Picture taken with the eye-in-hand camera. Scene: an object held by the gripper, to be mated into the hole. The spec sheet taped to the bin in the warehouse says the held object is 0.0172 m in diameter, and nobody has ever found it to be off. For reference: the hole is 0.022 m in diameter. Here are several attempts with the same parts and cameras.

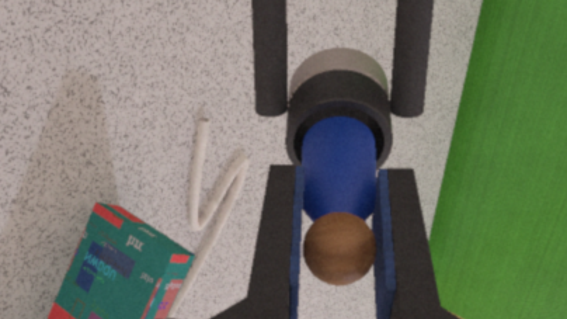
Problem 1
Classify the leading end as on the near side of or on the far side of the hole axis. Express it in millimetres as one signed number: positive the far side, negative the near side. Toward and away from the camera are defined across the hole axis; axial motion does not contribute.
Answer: 0

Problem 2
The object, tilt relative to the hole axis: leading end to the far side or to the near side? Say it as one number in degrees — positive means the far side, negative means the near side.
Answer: 0
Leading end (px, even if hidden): (338, 144)
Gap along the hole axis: 0 mm

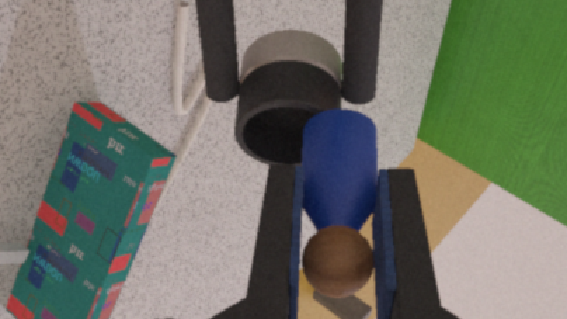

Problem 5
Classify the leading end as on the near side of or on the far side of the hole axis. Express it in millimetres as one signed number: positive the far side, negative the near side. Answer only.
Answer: -3

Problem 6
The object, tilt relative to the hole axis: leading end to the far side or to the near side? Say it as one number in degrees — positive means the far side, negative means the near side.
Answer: 0
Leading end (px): (340, 131)
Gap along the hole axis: 0 mm

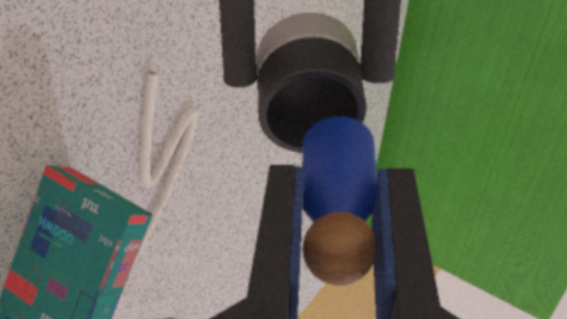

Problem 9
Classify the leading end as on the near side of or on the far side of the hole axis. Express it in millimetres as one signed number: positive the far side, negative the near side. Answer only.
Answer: 7

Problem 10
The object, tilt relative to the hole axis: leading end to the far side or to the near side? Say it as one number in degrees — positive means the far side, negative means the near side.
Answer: 6
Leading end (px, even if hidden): (338, 144)
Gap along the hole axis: 4 mm

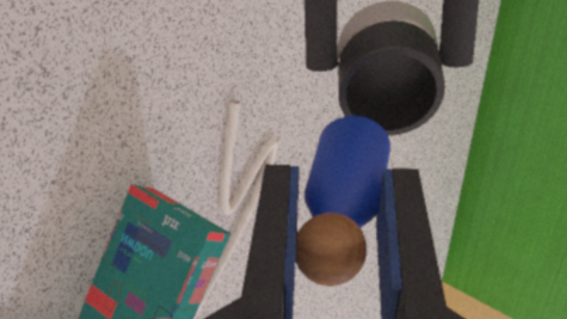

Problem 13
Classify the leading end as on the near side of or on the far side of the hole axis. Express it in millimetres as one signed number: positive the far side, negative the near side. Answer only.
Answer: 4

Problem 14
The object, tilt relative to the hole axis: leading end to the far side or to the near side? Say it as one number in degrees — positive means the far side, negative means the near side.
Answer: 0
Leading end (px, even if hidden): (355, 143)
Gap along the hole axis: 13 mm

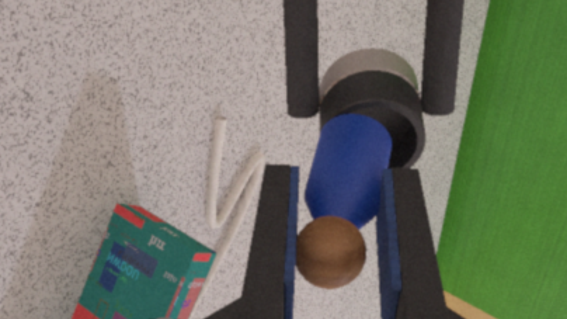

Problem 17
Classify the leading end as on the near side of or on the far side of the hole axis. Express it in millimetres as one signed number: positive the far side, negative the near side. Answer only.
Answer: -4

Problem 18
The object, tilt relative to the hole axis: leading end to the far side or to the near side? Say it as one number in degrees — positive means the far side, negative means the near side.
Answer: -3
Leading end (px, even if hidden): (355, 140)
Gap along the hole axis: 3 mm

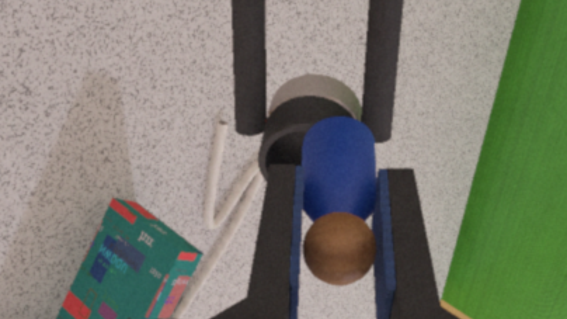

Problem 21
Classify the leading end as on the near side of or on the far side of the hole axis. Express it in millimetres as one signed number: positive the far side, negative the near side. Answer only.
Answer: -12

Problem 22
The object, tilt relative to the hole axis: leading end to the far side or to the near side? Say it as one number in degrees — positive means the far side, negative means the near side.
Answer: 1
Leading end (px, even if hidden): (338, 144)
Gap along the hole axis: 5 mm
